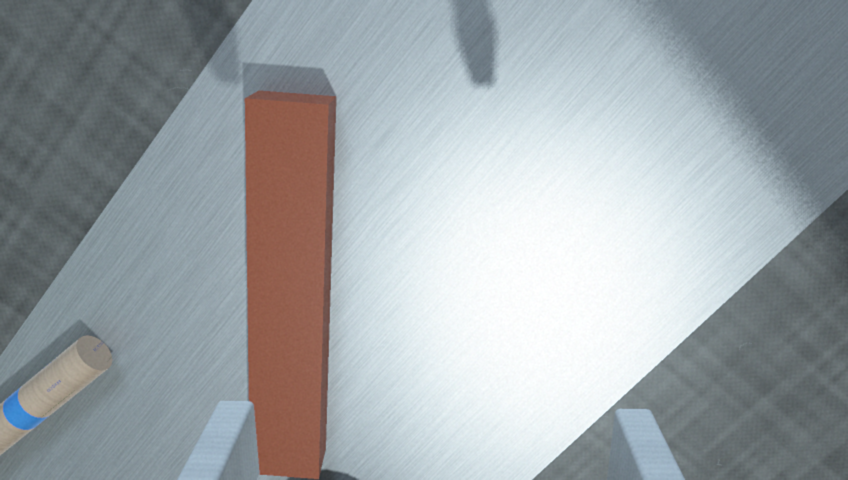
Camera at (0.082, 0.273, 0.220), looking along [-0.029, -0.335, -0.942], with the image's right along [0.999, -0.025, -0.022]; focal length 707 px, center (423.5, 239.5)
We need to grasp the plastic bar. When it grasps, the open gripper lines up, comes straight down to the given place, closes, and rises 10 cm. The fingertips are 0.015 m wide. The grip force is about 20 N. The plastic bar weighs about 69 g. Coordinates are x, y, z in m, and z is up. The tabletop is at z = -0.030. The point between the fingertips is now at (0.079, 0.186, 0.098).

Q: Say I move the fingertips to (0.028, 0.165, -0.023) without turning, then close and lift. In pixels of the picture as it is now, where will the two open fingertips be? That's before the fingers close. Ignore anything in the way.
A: (206, 294) and (397, 297)

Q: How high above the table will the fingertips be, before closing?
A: 0.007 m

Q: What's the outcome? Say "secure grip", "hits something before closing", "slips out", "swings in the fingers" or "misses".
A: secure grip
